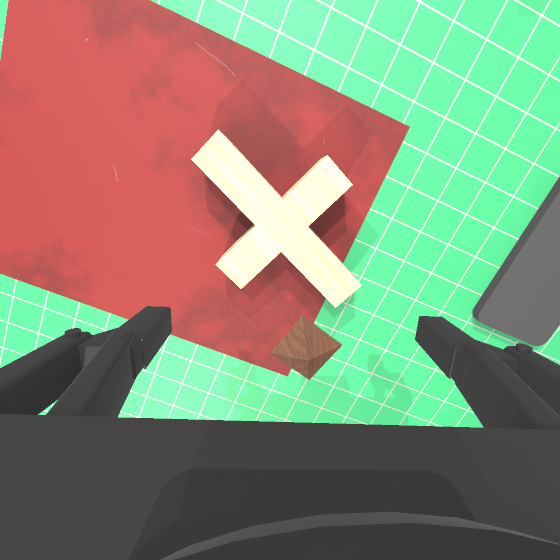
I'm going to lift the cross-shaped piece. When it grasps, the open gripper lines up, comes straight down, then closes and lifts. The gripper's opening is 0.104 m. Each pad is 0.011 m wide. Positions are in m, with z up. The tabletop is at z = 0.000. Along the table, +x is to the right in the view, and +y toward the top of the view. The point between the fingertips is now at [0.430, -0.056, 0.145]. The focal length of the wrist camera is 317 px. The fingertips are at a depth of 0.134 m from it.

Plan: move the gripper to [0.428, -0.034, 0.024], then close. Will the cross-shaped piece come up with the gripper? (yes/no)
yes
